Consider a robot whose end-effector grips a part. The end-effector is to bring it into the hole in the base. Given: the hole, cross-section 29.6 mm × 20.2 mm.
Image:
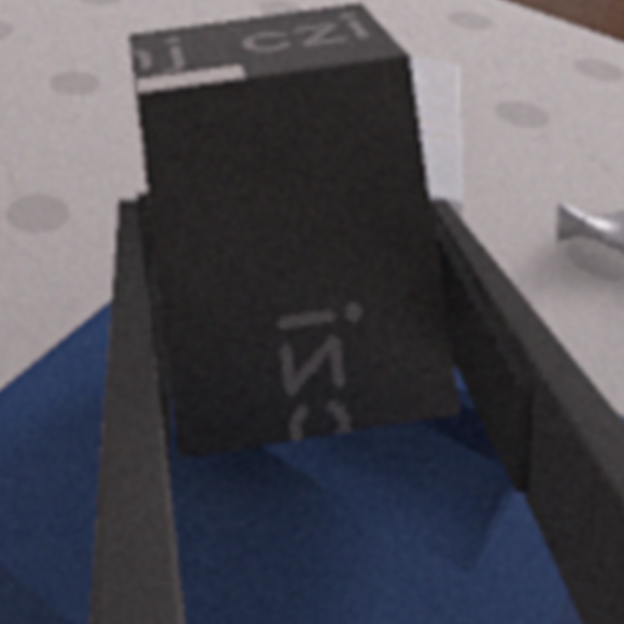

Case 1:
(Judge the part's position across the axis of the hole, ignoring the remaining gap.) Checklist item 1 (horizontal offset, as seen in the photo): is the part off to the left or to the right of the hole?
Left

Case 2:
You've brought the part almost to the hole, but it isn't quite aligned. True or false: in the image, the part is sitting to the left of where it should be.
True

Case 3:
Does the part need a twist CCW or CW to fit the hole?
It needs a 41° twist CW.

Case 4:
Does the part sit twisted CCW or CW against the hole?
It sits twisted 41° CCW.

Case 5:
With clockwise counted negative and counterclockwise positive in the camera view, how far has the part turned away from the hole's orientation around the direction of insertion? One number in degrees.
+41°

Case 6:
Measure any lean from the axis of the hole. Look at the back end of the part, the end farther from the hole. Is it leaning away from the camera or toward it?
Away

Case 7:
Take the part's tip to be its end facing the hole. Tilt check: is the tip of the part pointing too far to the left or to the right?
right

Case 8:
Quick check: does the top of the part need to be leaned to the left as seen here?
No.
